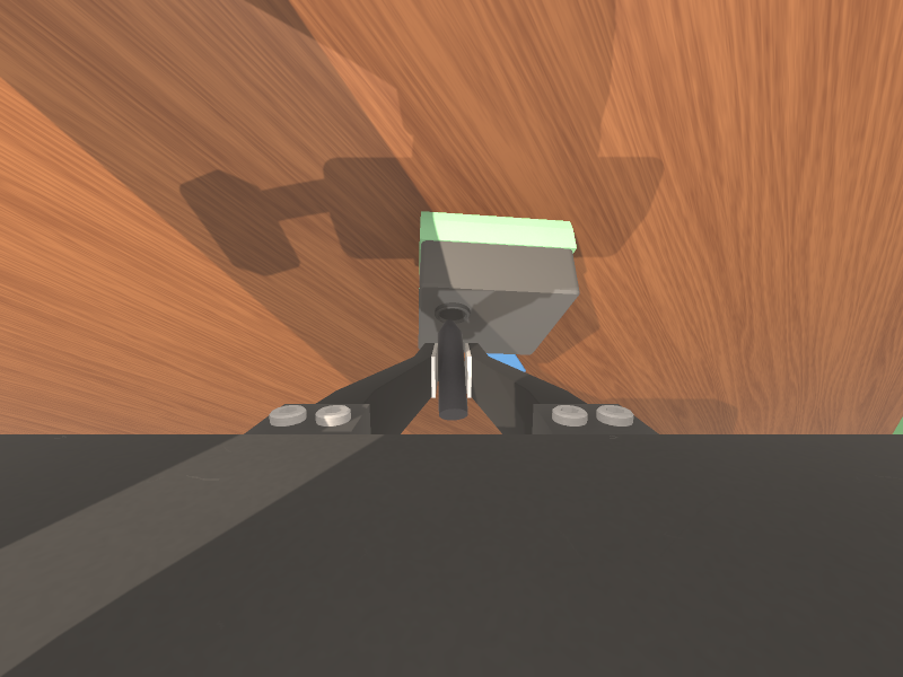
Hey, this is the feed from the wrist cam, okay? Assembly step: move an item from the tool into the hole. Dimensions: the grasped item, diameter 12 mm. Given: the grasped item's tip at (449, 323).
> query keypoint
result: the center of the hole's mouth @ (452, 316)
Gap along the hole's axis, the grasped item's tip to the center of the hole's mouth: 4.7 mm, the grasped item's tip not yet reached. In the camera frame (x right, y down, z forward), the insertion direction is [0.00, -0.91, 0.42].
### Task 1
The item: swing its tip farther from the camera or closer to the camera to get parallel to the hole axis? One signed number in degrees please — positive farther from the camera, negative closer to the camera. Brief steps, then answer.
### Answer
Tip at (449, 323)
30 mm back along its center line: (451, 377)
If it were straight, that would be at (449, 382)
The difference has a component of 3.8 px closer to the camera
At about 0.7 px/mm, that's 3.8 / 0.7 = 5.4 mm
Its back end leans asin(5.4 / 30) = 10° that way, so its tip points farther from the camera
So: -10

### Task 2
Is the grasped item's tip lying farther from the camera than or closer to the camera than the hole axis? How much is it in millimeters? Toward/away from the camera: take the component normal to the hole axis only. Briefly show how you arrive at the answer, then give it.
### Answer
Tip at (449, 323), hole at (452, 316)
Gap along the axis ≈ 4.7 mm
Pushed straight in, it lands at (449, 314)
Its miss has a component of 1.4 px closer to the camera
Scale that way ≈ 0.97 px/mm
Offset = 1.4 / 0.97 = 1.4 mm
So: Closer, 1.4 mm

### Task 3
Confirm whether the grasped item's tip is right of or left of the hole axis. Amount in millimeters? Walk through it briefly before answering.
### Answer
Tip at (449, 323), hole at (452, 316)
Gap along the axis ≈ 4.7 mm
Pushed straight in, it lands at (449, 314)
Its miss has a component of 3.0 px left
Scale that way ≈ 2.02 px/mm
Offset = 3.0 / 2.02 = 1.5 mm
So: Left, 1.5 mm

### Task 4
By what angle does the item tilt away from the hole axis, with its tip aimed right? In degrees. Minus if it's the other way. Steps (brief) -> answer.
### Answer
Tip at (449, 323)
30 mm back along its center line: (451, 377)
If it were straight, that would be at (449, 382)
The difference has a component of 2.6 px right
At about 2.25 px/mm, that's 2.6 / 2.25 = 1.2 mm
Its back end leans asin(1.2 / 30) = 2° that way, so its tip points left
So: -2
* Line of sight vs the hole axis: 62°
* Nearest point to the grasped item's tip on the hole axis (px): (452, 324)
